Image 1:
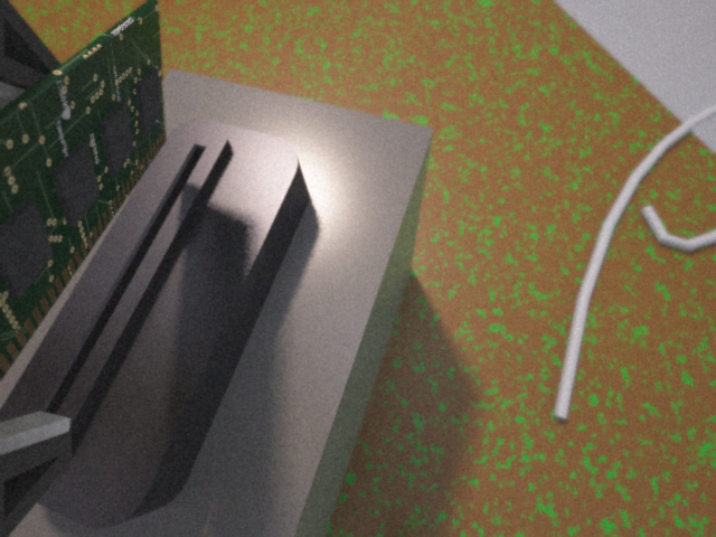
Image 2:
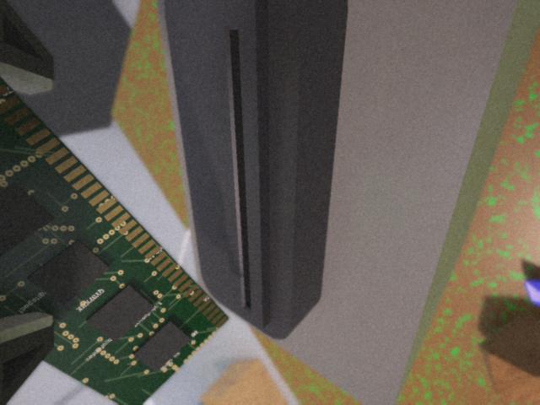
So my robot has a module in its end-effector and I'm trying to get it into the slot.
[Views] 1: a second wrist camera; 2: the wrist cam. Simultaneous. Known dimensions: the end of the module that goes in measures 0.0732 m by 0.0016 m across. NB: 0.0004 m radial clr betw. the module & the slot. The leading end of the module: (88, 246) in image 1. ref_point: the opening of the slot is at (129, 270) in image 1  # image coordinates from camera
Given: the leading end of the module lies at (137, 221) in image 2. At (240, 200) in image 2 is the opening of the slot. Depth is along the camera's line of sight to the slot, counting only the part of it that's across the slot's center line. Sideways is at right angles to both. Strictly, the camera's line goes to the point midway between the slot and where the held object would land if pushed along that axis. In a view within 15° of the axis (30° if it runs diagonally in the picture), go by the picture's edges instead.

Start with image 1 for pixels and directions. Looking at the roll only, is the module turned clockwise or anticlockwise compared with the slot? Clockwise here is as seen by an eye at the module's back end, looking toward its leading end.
anticlockwise
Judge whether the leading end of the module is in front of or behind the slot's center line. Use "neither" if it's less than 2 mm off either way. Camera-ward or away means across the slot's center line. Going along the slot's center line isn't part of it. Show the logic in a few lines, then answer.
Image 1: leading end at (88, 246), slot at (129, 270)
Image 2: leading end at (137, 221), slot at (240, 200)
Let g be the gap along the axis, d the offset away from image 1's camera, and s the offset downward in image 1
s ≈ 0.0 mm
In image 1 it looks 7.7 mm out along the axis: 0.62 g + 0.78 d = 7.7
In image 2 it looks 21.2 mm out along the axis: 0.78 g - 0.44 d - 0.45 s = 21.2
Solving: g = 22.6 mm, d = -8.1 mm
Final answer: in front
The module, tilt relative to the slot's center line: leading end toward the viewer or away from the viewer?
away
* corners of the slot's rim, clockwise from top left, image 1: (194, 147), (202, 150), (45, 427), (35, 423)
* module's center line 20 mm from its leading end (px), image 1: (63, 154)
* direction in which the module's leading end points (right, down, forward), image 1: [-0.29, 0.64, 0.72]
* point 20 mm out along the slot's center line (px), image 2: (172, 234)
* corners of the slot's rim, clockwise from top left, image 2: (227, 33), (236, 33), (249, 309), (243, 305)
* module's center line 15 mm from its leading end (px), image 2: (73, 270)
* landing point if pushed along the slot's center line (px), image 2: (218, 186)
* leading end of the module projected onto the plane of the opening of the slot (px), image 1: (155, 286)
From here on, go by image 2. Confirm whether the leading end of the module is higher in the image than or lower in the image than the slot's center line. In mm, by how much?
5.6 mm higher
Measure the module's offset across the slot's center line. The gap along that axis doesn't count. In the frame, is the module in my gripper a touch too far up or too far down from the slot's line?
up
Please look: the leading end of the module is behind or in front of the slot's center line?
behind
